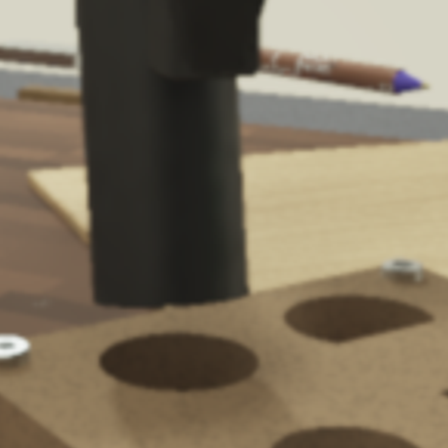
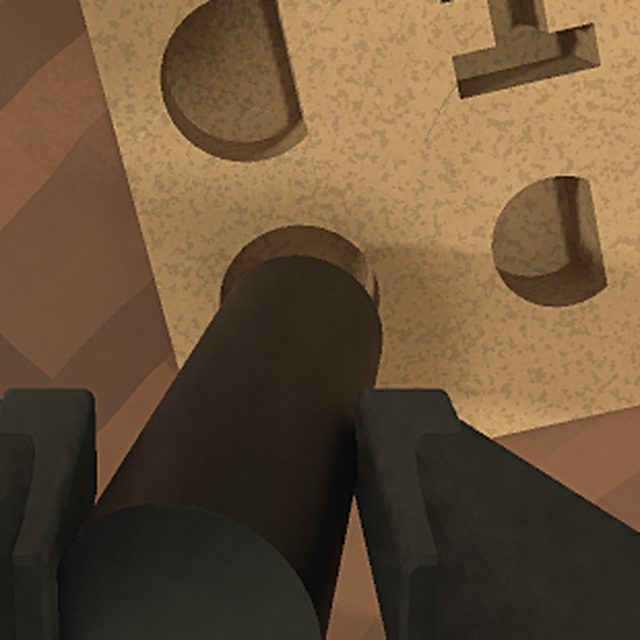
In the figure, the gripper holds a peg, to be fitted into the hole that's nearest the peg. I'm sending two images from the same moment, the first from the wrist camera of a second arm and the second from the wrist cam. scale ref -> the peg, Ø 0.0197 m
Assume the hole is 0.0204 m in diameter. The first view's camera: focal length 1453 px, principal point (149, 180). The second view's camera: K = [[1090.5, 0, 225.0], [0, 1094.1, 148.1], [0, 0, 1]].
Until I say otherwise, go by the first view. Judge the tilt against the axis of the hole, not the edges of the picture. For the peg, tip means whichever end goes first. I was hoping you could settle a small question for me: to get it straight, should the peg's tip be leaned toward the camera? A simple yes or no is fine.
No
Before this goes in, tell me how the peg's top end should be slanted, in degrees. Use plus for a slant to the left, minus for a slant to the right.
-4°
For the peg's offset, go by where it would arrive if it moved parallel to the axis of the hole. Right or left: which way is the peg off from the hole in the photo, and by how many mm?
Left, 1.0 mm
